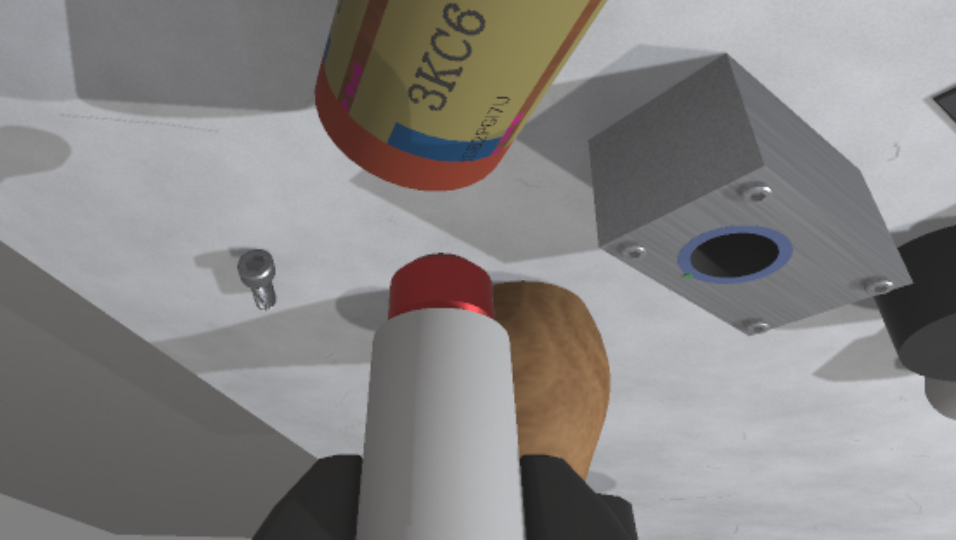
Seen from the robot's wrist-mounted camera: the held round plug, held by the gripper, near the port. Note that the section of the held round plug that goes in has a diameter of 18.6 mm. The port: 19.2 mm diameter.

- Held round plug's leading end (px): (441, 273)
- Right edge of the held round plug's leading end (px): (475, 269)
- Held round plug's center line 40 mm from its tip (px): (441, 517)
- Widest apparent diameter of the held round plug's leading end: 70 px
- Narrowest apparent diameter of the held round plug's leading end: 40 px
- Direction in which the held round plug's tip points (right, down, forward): [0.00, -0.68, 0.73]
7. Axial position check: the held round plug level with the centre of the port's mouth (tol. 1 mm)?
No
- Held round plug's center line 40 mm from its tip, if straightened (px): (417, 521)
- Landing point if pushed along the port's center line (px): (451, 172)
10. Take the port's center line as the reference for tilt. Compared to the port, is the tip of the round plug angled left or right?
Left.
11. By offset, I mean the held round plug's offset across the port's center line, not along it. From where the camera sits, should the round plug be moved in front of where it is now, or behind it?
behind
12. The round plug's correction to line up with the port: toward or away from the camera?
Away
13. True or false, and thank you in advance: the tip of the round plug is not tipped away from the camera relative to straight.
False
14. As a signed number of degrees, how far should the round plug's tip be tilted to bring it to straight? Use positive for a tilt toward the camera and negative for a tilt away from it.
+2°
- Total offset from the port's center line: 70.2 mm
